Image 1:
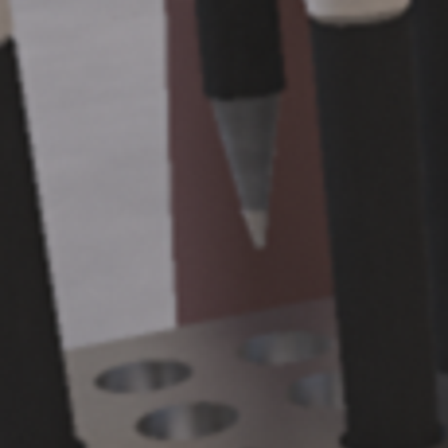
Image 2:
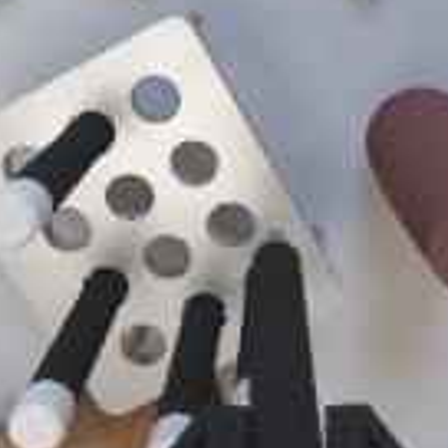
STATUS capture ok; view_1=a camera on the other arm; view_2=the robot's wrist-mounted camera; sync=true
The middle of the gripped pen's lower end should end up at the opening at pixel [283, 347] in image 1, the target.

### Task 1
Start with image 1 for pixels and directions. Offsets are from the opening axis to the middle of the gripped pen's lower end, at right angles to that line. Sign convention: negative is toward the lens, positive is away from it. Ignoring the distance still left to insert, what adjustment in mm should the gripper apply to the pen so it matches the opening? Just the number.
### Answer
-12
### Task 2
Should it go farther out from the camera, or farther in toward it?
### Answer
Farther in toward the camera, 12 mm.
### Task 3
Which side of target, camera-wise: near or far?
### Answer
Far.
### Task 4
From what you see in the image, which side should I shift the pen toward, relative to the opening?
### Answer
The right
